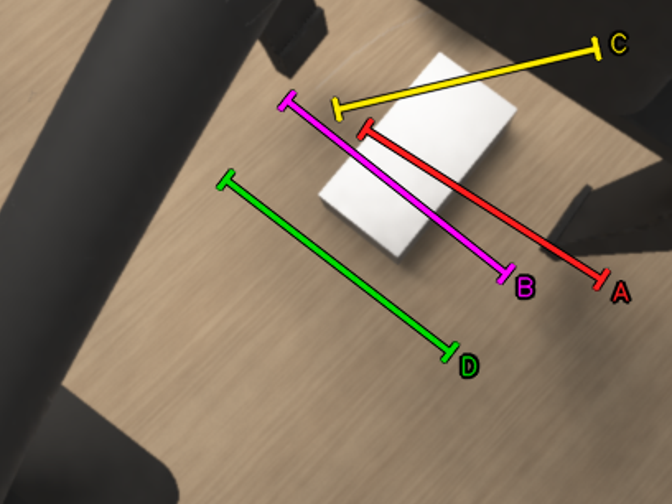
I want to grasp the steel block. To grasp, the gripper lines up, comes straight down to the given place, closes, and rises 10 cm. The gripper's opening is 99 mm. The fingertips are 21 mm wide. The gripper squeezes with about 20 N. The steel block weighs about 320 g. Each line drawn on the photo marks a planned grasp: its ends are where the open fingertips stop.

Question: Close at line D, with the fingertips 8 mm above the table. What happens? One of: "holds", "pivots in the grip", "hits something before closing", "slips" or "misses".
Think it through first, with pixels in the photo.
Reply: Open fingertips: [225, 179] and [450, 352]
Way in: clear.
Between the pads: nothing. They close 3 mm to the side of it.
Answer: misses
